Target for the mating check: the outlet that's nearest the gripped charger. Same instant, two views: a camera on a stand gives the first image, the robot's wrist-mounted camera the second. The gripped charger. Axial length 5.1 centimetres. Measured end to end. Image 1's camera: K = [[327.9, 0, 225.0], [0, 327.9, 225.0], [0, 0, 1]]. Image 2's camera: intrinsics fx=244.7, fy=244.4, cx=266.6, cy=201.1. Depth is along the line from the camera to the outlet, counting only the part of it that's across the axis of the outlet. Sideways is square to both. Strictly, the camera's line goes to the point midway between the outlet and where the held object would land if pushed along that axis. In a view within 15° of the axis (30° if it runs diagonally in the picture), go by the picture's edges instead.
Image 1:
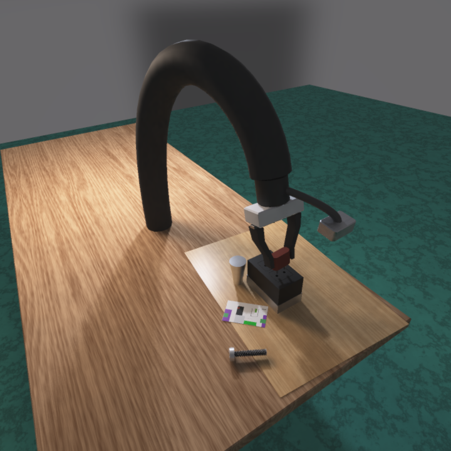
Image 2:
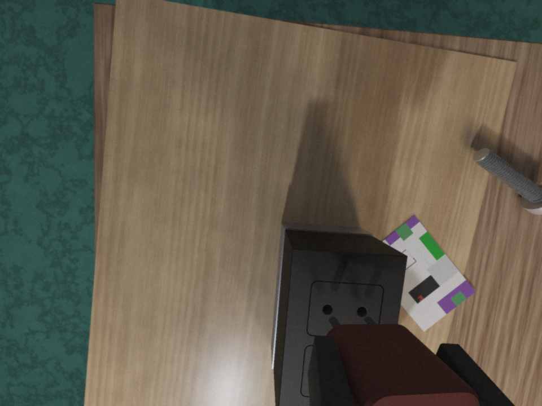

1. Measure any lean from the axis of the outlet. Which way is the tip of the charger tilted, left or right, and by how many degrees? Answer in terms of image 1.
Right, 5 degrees
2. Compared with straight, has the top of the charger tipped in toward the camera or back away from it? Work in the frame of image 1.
It has tipped 4 degrees in toward the camera.
